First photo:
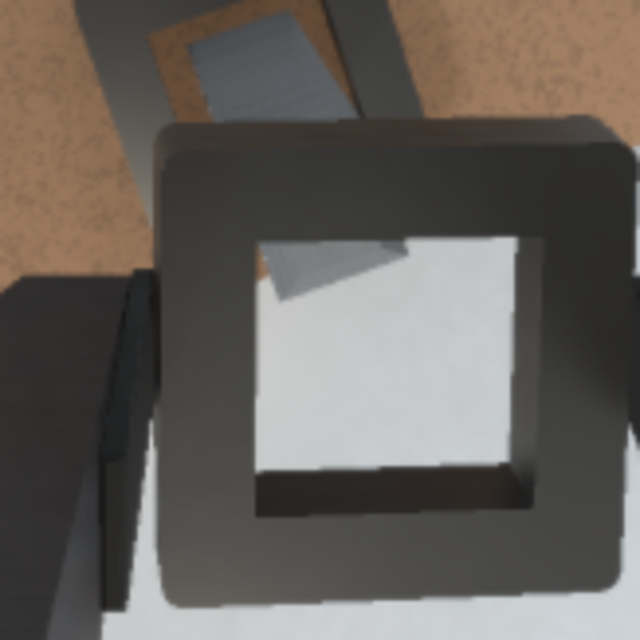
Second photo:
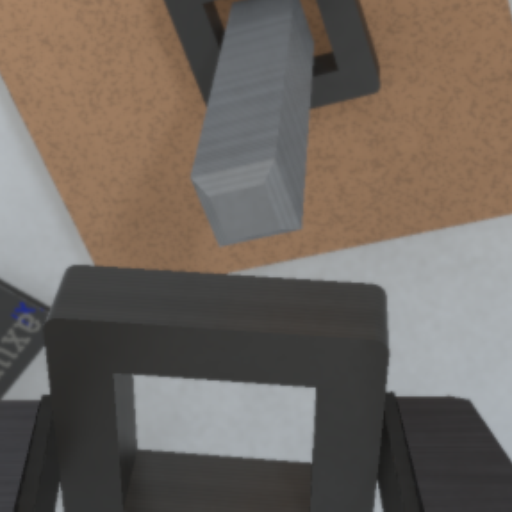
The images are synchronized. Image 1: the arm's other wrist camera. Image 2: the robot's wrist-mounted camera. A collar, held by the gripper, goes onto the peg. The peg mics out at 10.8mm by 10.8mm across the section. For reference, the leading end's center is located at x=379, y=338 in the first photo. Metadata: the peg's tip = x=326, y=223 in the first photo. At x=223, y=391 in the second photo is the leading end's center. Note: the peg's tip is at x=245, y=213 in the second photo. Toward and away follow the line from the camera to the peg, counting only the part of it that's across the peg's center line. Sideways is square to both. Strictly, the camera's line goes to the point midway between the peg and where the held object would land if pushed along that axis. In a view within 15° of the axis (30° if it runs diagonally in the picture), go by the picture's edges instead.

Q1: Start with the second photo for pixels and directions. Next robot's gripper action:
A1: Roll the collar 19° anticlockwise, as seen from its tail end. Then slide it straight on.
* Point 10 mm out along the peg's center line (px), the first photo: x=345, y=260
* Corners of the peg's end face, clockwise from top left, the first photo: x=271, y=197, x=354, y=167, x=381, y=248, x=298, y=278
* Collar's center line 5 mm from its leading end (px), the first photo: x=391, y=364
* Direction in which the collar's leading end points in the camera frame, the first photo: [-0.10, -0.21, 0.97]
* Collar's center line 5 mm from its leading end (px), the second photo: x=218, y=431
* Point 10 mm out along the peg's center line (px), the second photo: x=237, y=265
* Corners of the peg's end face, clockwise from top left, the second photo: x=209, y=196, x=263, y=184, x=280, y=229, x=227, y=241
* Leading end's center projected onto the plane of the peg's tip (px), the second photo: x=249, y=216
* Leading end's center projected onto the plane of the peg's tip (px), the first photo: x=320, y=218
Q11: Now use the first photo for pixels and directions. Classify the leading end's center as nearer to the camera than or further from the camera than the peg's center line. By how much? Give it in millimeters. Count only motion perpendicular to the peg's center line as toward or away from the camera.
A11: 0.5 mm nearer
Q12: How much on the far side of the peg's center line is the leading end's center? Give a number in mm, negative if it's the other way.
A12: -0.5
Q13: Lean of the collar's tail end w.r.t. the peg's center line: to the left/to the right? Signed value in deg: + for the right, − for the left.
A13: 0
